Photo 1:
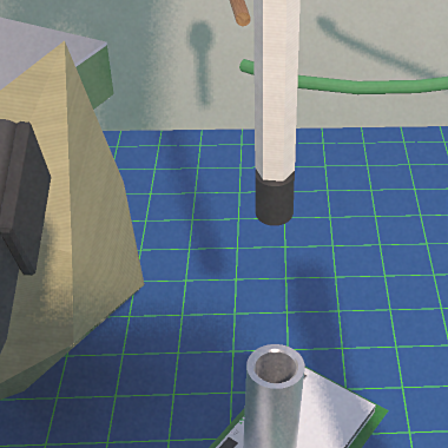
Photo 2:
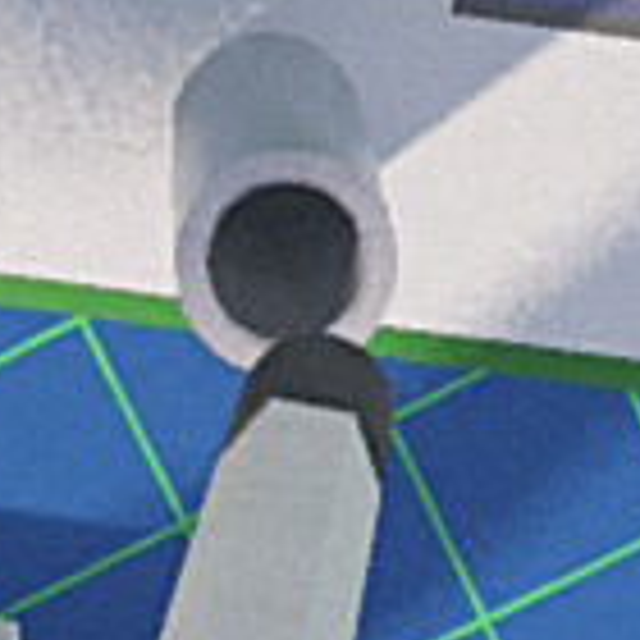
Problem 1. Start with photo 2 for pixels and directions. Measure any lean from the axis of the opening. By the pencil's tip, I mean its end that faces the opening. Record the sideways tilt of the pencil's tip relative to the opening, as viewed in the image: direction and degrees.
Right, 6°
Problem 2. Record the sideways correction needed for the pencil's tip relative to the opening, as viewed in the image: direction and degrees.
Left, 6°
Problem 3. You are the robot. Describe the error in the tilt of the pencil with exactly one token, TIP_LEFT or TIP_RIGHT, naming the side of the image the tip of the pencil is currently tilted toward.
TIP_RIGHT
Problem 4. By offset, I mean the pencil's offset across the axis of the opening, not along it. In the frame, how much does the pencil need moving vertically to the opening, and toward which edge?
2.6 mm, toward the bottom edge
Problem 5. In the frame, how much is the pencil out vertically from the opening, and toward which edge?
2.6 mm, toward the top edge
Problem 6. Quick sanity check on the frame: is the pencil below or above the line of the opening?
Above
